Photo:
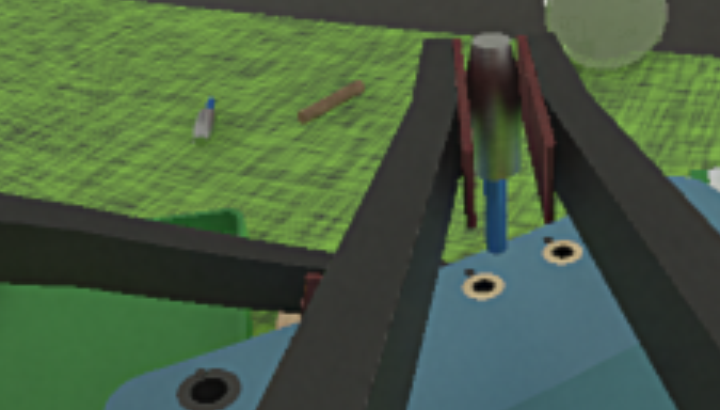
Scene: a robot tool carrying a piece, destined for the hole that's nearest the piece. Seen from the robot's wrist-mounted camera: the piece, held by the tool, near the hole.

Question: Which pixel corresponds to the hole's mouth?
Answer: x=483, y=286
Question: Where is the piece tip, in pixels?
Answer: x=496, y=250
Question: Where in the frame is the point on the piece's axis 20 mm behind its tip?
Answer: x=494, y=156
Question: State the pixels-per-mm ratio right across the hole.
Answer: 5.3
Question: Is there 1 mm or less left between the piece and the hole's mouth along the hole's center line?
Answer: No
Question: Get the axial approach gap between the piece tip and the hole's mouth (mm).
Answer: 9.8
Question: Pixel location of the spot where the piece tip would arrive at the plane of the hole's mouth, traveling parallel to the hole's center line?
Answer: x=500, y=291
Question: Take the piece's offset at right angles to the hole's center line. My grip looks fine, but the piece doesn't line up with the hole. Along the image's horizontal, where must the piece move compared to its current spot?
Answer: To the left of it.
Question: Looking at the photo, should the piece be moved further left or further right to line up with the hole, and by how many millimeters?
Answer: Further left, 3.1 mm
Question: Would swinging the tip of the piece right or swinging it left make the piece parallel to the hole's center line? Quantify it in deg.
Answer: 3° right
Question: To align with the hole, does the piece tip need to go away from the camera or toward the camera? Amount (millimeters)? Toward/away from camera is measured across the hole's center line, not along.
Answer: 2.0 mm away
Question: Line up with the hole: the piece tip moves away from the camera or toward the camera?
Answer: Away
